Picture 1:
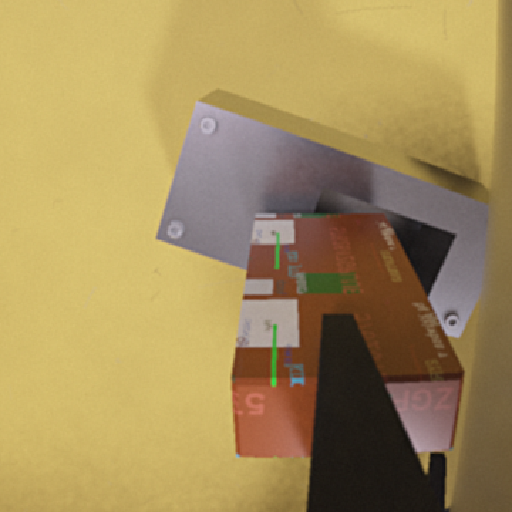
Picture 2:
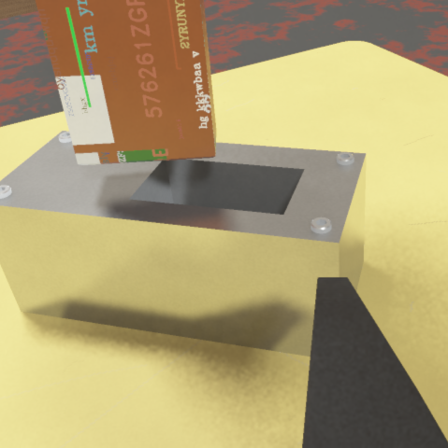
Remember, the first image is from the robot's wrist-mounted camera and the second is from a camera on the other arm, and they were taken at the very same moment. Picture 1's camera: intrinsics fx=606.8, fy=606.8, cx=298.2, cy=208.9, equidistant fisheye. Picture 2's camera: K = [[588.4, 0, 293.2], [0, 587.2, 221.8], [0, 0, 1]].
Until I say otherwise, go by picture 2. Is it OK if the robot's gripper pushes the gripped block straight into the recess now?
Not yet. Roll the gripped block 19° clockwise, as seen from its tail end. Move the gripped block 17 mm right and 8 mm closer to the camera. Then slide it straight in.
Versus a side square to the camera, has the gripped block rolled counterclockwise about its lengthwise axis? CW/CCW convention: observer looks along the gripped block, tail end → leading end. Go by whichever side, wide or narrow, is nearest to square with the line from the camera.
No
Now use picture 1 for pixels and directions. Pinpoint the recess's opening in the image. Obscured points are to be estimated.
(377,246)
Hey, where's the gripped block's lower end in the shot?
(319,239)
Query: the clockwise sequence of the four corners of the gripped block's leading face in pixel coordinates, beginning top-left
(258,216), (380,215), (378,261), (260,263)
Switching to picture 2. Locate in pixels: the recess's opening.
(219,183)
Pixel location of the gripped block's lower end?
(150,149)
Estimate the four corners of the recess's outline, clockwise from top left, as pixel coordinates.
(164,157), (304,169), (283,214), (128,199)
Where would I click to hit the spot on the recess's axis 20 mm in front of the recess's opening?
(209,119)
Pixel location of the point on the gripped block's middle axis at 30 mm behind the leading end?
(132,43)
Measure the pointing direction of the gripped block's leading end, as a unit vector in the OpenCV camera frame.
[0.01, 0.81, 0.58]
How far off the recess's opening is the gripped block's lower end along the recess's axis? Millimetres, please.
10 mm
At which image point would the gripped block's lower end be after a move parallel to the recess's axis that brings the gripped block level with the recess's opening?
(157,179)
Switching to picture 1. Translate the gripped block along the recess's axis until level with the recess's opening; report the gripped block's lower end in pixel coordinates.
(319,228)
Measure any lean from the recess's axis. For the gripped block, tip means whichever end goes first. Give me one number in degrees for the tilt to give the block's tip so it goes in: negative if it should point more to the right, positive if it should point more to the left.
-2°
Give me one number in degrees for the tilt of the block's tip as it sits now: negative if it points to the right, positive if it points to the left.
+2°
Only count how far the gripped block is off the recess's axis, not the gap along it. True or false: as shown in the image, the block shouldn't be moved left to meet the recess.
True
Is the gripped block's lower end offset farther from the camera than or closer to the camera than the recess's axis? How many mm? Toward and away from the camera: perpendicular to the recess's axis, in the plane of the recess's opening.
Closer, 9 mm
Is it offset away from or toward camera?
Toward
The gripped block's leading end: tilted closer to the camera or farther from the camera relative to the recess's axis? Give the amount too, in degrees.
Closer, 1°
